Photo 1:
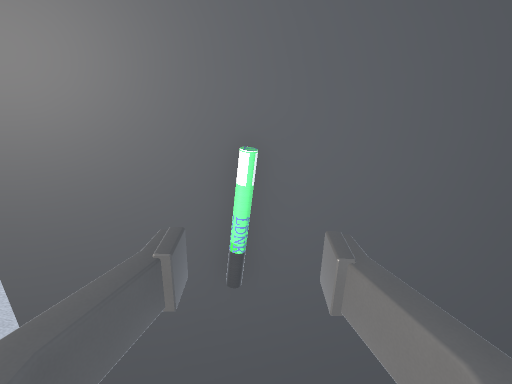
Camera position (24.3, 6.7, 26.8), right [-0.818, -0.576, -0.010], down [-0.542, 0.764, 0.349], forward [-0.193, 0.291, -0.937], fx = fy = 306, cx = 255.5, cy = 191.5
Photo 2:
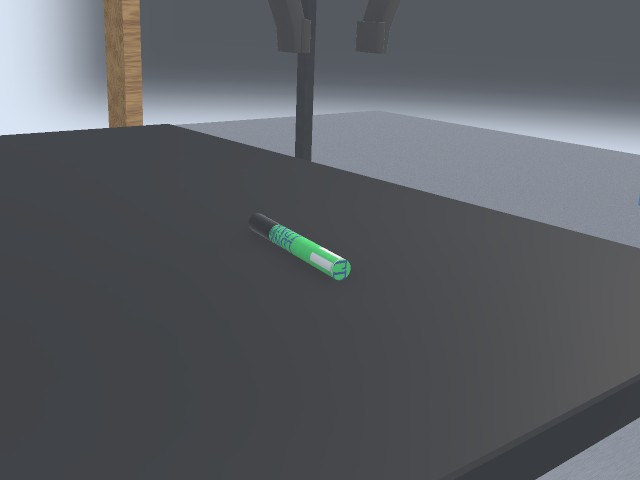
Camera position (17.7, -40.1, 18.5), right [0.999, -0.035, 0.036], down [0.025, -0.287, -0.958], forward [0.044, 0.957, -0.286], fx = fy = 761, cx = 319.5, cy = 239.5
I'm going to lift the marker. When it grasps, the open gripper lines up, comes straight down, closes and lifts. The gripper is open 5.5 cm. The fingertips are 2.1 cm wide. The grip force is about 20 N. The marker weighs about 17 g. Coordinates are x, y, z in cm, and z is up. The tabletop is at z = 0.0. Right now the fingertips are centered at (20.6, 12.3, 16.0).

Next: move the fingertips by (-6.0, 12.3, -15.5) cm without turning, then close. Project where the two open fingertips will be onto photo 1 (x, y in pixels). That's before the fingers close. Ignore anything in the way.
(209, 285) and (262, 287)

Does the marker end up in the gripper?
Yes

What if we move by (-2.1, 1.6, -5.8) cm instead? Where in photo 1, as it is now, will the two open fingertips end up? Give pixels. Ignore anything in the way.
(224, 238) and (313, 240)

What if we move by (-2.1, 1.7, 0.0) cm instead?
(208, 305) and (334, 308)

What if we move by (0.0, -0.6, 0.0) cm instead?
(194, 241) and (332, 245)

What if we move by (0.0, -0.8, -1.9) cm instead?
(205, 218) and (324, 221)
